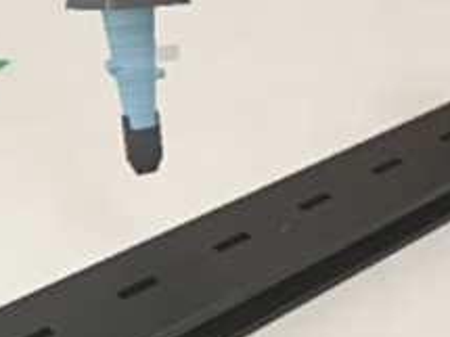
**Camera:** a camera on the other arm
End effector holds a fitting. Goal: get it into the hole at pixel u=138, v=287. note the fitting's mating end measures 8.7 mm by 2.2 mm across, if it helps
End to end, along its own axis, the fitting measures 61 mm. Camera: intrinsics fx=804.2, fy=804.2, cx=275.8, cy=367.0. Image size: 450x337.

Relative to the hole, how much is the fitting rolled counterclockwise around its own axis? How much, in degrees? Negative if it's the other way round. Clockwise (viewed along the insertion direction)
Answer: -2
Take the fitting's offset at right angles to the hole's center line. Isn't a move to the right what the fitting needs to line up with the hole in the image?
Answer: No
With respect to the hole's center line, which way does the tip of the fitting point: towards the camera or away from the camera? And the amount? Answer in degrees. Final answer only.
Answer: 16° towards
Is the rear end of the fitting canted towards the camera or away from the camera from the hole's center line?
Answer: Away
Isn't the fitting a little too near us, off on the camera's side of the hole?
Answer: No
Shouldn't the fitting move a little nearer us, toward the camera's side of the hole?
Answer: Yes
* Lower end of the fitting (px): (146, 173)
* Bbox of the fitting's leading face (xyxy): [136, 171, 157, 175]
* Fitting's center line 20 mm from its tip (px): (136, 82)
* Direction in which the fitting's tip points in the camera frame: [0.04, 0.89, 0.45]
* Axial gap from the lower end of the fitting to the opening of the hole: 13.4 mm
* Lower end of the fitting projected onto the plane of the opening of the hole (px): (154, 223)
